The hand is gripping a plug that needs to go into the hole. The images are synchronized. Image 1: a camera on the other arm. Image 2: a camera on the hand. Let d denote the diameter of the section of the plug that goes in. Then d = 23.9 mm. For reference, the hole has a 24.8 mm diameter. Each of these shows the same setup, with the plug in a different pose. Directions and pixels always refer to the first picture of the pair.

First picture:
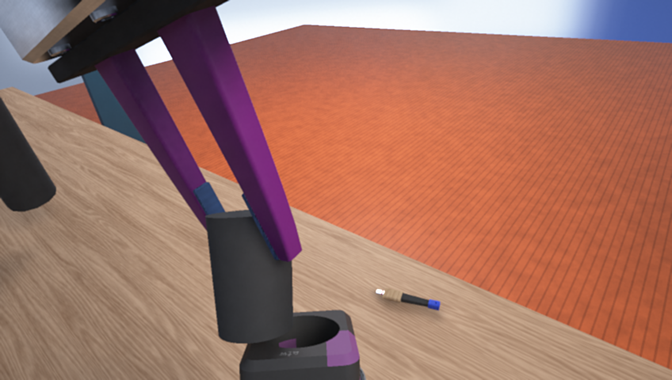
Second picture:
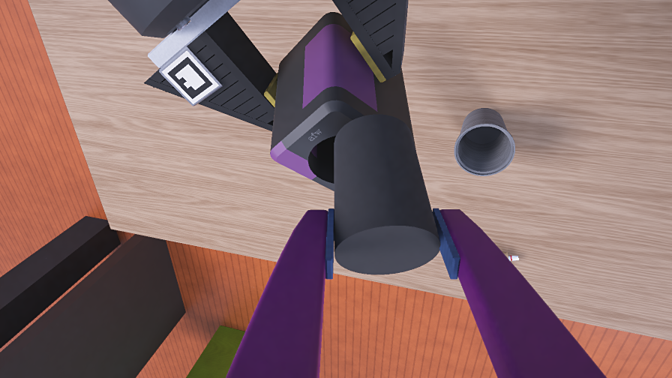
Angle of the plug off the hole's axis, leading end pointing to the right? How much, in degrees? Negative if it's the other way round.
1
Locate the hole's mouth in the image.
(300,330)

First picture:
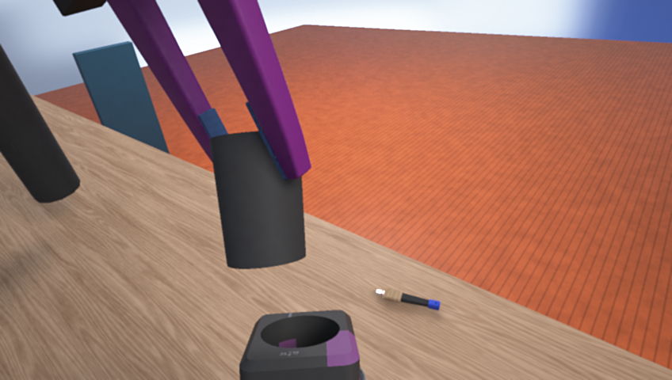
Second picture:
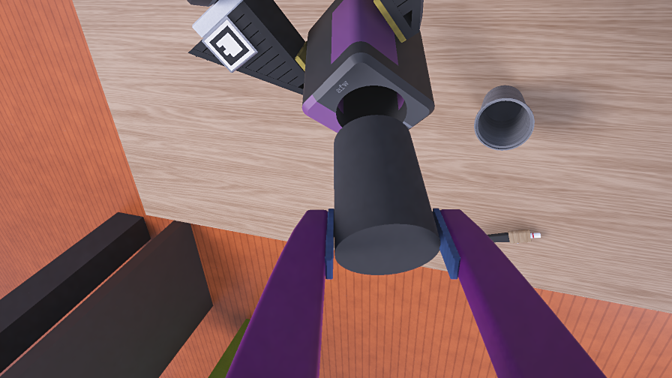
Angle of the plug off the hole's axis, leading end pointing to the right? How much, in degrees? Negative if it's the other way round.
3
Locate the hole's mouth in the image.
(300,330)

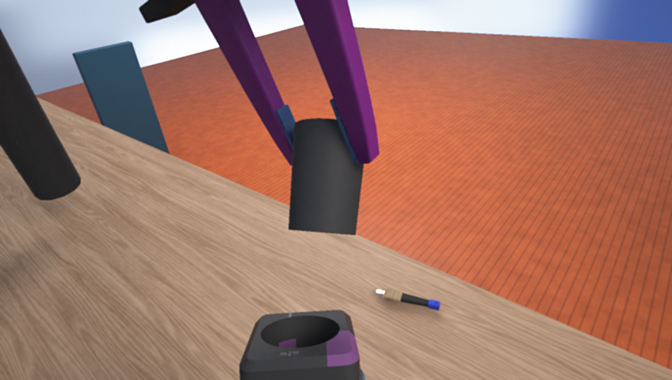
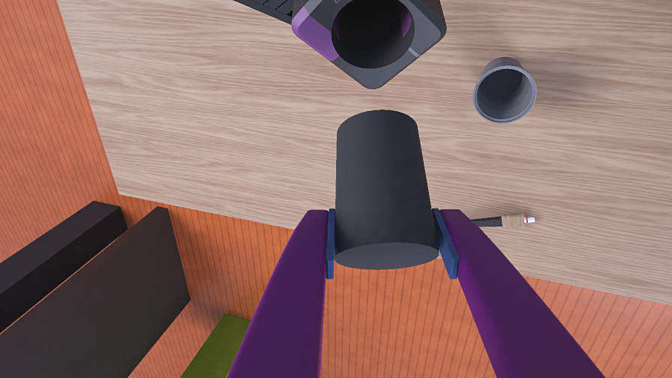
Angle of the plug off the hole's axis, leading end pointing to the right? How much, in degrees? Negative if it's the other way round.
-8
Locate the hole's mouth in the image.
(300,330)

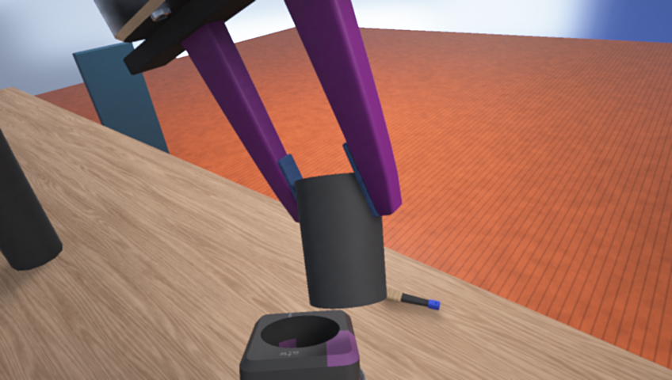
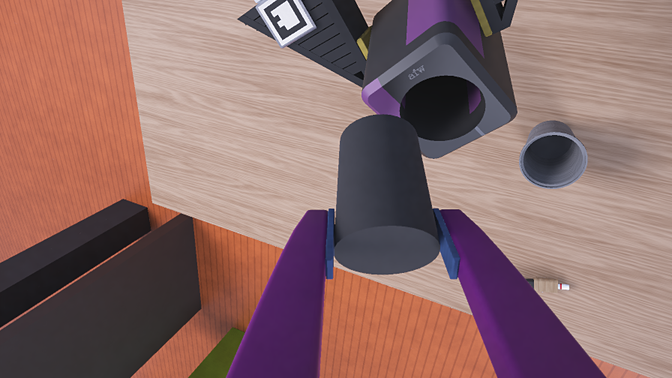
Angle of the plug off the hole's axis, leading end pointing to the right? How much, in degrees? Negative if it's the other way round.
3
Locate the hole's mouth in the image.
(300,330)

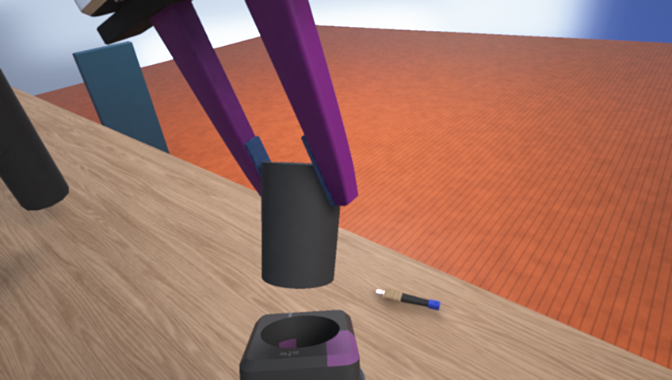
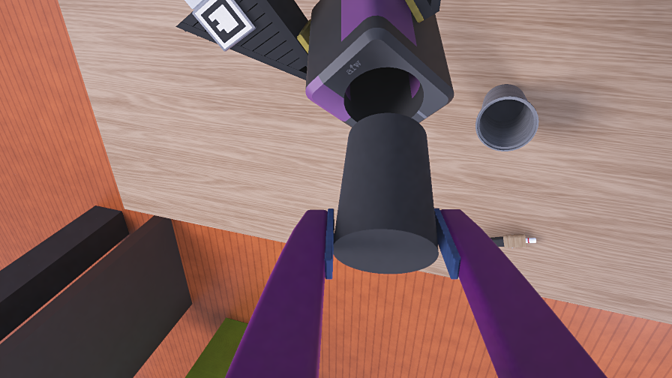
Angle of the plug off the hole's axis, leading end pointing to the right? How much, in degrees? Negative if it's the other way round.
-5
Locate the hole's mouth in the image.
(300,330)
